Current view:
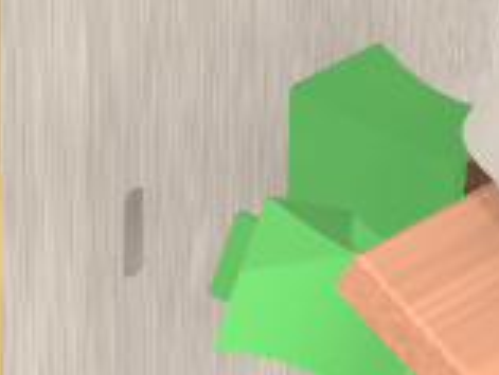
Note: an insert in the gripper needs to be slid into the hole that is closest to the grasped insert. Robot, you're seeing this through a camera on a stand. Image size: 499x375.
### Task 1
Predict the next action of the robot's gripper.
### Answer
Turn the insert 28 deg anticlockwise, as seen from its rear end. Move the insert 2.8 mm toward the bottom of the picture and 1.5 mm away from the viewer. Then guide it straight in.

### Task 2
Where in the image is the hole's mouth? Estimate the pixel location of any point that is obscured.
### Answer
[133, 232]

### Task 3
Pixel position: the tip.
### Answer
[226, 252]

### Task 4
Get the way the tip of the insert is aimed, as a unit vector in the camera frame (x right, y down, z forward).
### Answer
[-0.73, -0.36, 0.58]

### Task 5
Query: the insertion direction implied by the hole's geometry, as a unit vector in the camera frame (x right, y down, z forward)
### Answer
[-0.74, -0.37, 0.56]

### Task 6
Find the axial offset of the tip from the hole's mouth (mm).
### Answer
14.9

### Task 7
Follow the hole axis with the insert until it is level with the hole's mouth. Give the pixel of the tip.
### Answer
[136, 209]
